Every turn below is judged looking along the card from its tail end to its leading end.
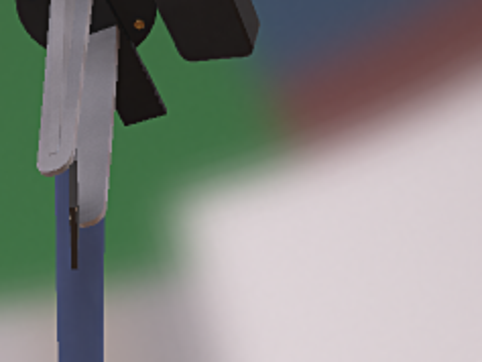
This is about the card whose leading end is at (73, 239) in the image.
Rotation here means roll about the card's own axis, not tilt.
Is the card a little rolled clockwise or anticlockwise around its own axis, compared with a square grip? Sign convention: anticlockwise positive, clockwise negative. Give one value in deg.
24
